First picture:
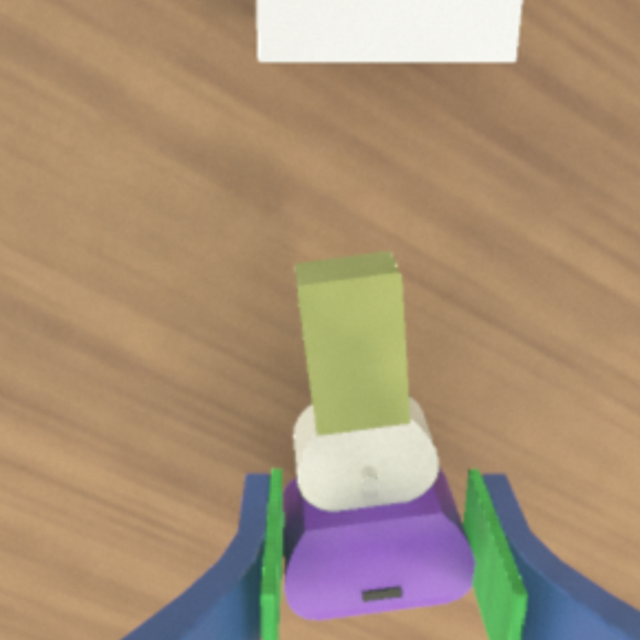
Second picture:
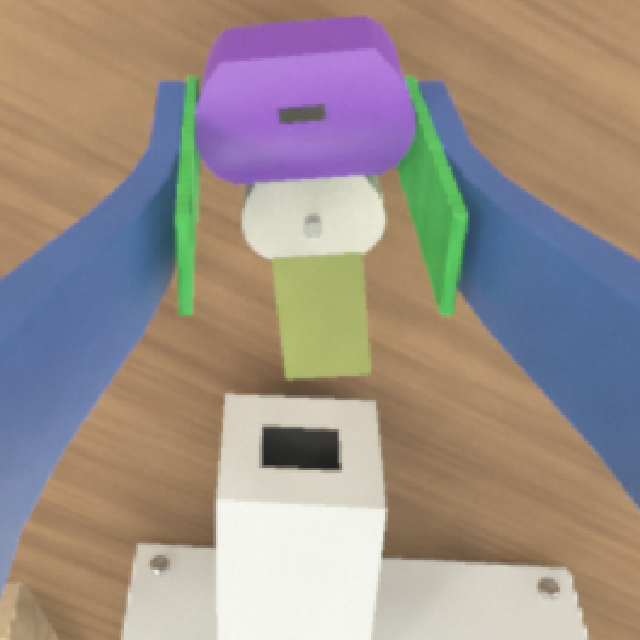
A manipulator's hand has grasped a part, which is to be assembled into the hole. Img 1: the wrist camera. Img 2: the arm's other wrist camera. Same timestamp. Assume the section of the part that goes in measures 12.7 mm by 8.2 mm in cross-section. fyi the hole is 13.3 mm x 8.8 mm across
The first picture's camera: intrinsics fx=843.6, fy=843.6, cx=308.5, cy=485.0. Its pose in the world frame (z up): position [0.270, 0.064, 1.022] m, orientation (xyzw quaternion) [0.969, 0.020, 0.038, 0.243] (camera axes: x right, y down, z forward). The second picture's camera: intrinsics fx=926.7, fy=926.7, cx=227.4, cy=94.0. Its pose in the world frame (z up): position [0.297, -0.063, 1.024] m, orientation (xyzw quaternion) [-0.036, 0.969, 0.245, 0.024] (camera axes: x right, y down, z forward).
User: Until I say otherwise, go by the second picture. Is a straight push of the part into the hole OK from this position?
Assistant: Not yet. Swing the part's back end 8 deg right and 6 deg toward the camera, pivoting on its tip. Move the part 3 mm left and 3 mm away from the camera. Then push it straight in.
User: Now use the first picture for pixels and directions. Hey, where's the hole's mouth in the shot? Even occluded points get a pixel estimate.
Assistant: (374, 58)
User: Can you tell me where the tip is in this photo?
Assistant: (345, 267)
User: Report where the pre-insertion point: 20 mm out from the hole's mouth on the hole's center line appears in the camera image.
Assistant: (369, 236)
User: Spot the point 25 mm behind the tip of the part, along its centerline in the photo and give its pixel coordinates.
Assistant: (362, 438)
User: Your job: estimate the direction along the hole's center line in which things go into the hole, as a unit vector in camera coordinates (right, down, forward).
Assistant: [0.00, -0.88, -0.47]
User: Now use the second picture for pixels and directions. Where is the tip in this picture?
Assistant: (327, 359)
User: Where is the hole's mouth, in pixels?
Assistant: (300, 447)
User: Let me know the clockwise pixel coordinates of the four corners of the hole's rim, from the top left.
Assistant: (261, 425), (339, 429), (341, 471), (259, 467)
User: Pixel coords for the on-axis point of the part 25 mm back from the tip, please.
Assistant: (313, 216)
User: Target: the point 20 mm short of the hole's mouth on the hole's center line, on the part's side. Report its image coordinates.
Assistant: (305, 358)
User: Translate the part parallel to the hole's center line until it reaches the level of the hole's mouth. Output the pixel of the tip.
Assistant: (320, 464)
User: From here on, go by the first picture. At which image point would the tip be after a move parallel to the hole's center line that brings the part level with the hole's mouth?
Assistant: (350, 59)
